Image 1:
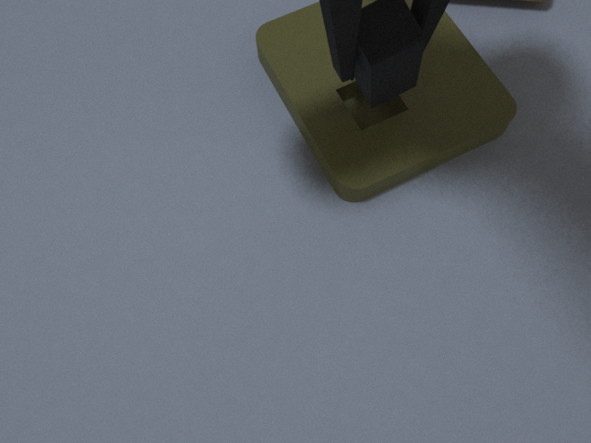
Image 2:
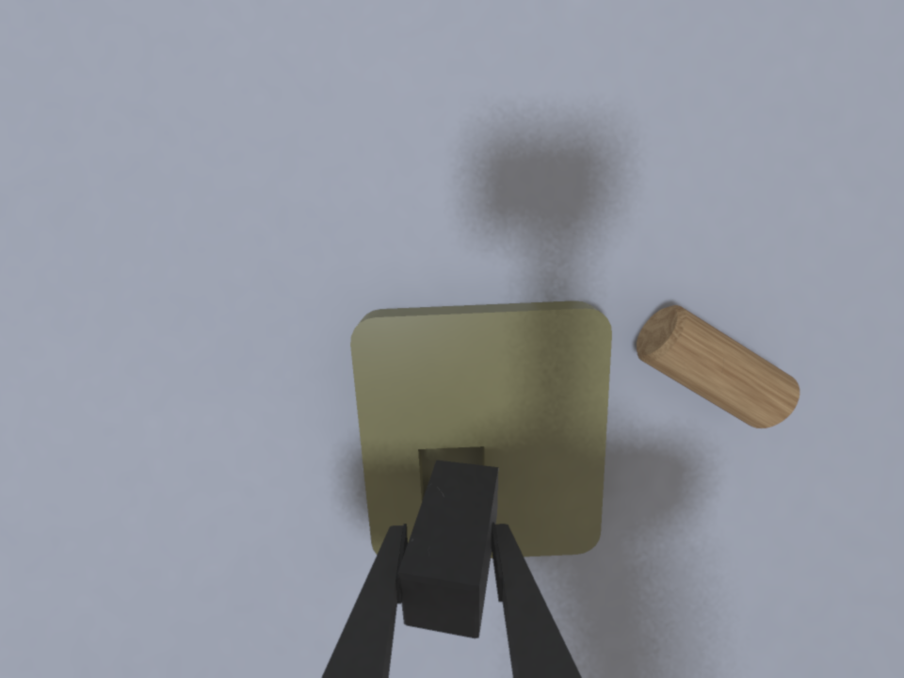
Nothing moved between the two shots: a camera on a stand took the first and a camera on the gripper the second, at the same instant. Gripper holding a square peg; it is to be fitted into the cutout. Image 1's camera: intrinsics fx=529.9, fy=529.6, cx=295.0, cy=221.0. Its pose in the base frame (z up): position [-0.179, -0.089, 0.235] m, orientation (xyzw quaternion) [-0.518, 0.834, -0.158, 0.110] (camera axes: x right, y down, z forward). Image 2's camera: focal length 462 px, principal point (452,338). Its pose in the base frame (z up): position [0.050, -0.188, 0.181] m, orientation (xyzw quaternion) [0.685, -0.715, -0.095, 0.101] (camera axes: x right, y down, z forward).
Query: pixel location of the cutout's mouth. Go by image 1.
(371,99)
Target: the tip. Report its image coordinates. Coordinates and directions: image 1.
(382,77)
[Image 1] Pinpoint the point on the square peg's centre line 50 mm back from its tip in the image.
(384,26)
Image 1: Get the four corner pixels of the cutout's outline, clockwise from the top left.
(335,89), (381,69), (408,109), (361,130)
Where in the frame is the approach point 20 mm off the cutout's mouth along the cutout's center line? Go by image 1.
(376,73)
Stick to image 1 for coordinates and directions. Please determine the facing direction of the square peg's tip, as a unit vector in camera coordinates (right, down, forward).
[0.14, 0.13, 0.98]
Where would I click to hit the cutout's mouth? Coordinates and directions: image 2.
(452,476)
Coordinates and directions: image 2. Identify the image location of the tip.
(467,485)
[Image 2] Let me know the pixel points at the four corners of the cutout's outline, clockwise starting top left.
(418,449), (484,446), (485,503), (422,506)
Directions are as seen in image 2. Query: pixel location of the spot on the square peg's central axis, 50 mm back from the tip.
(438,608)
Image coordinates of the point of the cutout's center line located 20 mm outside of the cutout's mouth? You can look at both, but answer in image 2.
(453,507)
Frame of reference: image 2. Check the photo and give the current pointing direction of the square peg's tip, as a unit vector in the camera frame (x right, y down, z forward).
[0.20, -0.44, 0.88]
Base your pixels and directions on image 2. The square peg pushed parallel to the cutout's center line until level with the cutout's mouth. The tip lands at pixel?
(466,470)
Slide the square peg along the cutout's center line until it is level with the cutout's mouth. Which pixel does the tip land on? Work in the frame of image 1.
(379,90)
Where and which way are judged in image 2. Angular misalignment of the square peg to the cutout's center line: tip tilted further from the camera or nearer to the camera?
Nearer
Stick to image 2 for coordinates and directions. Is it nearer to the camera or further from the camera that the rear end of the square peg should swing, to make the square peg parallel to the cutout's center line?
Nearer
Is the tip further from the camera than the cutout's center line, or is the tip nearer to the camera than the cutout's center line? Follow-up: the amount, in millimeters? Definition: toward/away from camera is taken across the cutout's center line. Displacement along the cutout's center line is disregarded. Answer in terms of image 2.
Nearer, 2.6 mm
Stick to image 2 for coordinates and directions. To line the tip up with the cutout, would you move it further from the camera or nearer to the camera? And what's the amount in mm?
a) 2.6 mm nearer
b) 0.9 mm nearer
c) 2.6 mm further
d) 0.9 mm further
c
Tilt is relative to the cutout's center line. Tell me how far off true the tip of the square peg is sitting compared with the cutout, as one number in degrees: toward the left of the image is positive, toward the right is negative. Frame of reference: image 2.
-13°
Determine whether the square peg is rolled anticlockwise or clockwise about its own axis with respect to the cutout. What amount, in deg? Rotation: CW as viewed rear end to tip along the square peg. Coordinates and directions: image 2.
Clockwise, 2°
